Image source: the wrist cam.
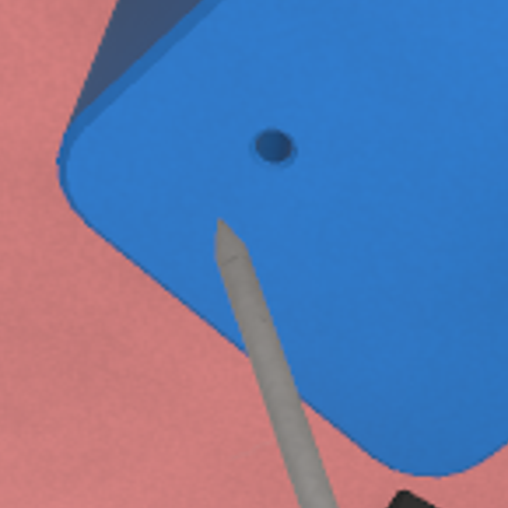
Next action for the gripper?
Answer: Swing the gripped tool's tail end 21.0 degrees left and 7.9 degrees closer to the camera, pivoting on its tip. Shift the gripped tool 2.9 mm right and 1.9 mm closer to the camera. Then slide it straight in.
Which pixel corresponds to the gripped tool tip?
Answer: (219, 220)
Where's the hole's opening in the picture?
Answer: (273, 149)
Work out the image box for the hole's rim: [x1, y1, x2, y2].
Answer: [255, 133, 291, 165]
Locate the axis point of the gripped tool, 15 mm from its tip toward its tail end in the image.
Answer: (266, 355)
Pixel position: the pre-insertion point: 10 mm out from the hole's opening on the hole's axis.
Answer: (260, 210)
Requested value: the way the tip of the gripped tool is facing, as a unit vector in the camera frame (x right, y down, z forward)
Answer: [-0.35, -0.68, 0.64]
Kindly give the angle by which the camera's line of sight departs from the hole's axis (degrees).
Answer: 28.5
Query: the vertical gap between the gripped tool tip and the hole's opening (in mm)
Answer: 9.6
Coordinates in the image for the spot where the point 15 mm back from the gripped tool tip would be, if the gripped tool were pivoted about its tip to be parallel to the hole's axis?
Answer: (194, 326)
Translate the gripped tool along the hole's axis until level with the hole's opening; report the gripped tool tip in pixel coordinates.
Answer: (233, 161)
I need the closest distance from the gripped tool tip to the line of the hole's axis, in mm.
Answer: 3.4
